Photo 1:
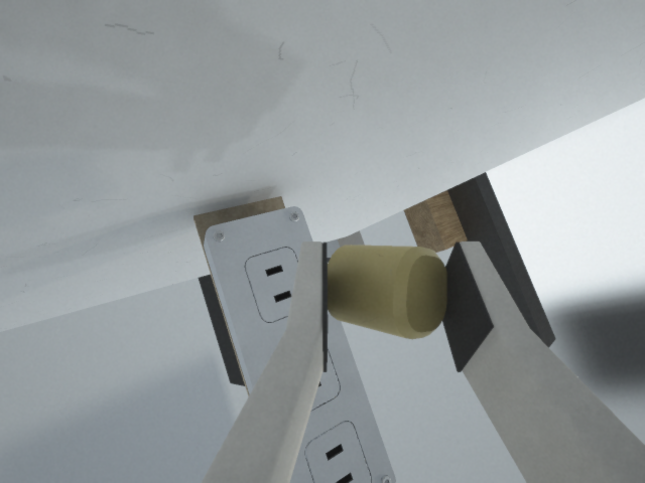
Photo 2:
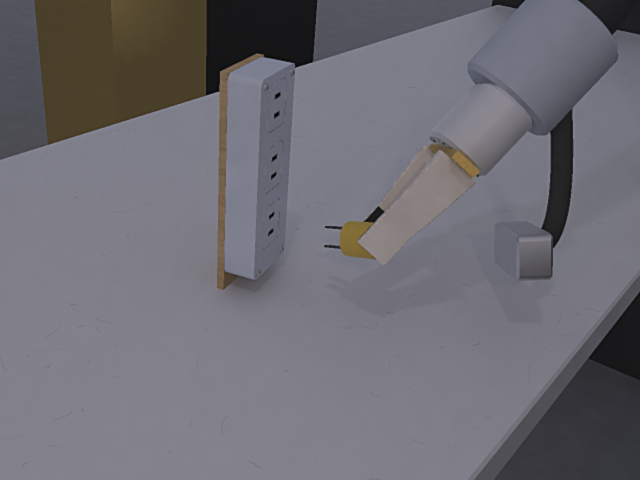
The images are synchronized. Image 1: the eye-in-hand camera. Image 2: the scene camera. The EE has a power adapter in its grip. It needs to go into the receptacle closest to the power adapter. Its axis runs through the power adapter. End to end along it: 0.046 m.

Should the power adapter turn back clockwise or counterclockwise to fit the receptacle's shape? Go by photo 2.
counterclockwise
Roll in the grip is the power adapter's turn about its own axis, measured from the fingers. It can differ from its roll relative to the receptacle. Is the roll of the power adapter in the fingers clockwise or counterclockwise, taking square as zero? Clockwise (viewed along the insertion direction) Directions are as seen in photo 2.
clockwise
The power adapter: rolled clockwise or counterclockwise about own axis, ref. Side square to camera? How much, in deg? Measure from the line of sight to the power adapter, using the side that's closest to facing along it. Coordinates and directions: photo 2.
counterclockwise, 5 degrees
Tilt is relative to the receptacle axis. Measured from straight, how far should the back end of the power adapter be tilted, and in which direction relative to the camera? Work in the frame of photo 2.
23°, away from the camera
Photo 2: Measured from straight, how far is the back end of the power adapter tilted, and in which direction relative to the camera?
23°, toward the camera
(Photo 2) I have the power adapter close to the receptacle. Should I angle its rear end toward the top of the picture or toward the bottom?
Bottom
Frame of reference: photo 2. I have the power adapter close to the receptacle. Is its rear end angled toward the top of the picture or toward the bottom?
Top
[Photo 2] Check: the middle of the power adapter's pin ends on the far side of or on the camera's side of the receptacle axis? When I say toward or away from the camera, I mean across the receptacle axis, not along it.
camera's side
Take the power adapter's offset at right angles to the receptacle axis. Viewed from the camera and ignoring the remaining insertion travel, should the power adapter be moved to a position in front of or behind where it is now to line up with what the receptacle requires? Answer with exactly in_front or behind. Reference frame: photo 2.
behind
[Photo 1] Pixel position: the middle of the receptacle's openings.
[278, 283]
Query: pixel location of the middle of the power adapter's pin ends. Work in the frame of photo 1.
[308, 276]
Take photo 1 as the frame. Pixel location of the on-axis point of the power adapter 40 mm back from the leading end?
[407, 290]
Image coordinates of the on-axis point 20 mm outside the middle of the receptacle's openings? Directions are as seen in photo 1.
[290, 278]
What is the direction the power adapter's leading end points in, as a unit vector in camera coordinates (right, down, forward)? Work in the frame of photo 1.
[-0.68, 0.00, 0.74]
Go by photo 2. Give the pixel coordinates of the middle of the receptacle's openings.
[271, 223]
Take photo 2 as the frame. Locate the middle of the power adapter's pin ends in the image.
[327, 236]
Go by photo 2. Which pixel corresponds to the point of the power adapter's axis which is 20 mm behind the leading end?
[350, 238]
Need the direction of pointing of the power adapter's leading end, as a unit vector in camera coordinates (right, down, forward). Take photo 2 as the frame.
[-0.75, -0.08, 0.66]
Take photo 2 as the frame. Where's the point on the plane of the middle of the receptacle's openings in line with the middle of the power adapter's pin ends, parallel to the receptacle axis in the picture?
[271, 221]
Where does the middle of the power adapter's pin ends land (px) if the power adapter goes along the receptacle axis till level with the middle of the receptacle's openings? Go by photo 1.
[279, 287]
